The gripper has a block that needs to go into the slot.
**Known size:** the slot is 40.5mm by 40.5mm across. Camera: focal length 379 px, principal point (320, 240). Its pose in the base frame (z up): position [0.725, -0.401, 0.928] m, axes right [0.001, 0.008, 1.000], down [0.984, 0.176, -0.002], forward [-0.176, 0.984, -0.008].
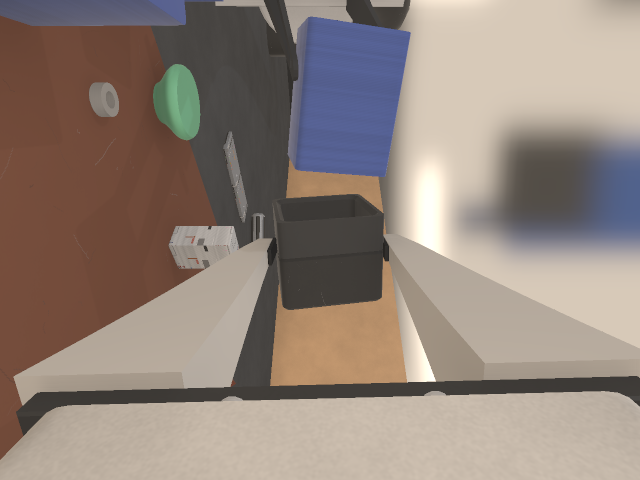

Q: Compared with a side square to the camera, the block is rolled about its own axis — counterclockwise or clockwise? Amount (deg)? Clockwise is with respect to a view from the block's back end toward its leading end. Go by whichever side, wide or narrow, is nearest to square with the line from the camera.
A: 13° counterclockwise

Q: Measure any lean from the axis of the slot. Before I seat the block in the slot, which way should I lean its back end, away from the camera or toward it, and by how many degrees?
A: Away from the camera, by 3 degrees.

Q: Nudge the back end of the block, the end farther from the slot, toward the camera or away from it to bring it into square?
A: Away from it

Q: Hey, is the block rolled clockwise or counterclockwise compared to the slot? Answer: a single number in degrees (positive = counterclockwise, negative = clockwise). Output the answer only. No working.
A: 0

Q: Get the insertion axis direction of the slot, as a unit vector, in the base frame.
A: [0.87, 0.49, 0.03]

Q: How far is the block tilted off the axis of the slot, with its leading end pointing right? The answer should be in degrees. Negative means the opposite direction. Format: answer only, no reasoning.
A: -8

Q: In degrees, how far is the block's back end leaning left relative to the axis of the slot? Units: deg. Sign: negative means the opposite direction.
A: -8

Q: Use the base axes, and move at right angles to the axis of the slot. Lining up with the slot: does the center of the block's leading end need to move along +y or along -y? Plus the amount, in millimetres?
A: Hard to tell from this view: somewhere between 0.0 mm and 10.0 mm +y. I'd look again from closer, or from another side.

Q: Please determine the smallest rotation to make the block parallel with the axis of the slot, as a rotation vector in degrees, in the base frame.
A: [4, -7, -3]

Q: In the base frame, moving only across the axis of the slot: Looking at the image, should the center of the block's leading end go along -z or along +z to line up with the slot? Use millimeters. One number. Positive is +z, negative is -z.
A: -5.2

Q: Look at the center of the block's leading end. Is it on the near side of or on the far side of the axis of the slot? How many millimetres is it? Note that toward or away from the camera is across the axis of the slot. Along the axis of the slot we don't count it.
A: 3.0 mm to the near side

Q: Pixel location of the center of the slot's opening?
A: (323, 206)

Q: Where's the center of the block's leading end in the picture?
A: (333, 164)

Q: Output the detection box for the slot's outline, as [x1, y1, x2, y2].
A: [279, 195, 375, 220]

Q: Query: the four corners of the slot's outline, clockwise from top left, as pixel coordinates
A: (279, 200), (353, 195), (375, 214), (285, 220)

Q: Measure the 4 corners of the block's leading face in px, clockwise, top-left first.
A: (287, 153), (362, 159), (387, 177), (295, 170)

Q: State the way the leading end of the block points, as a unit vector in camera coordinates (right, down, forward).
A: [-0.11, 0.92, 0.37]

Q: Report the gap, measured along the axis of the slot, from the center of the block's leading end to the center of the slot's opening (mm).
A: 20.7

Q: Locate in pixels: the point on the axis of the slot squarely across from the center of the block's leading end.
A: (322, 163)

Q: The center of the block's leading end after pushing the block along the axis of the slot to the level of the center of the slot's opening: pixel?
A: (334, 207)
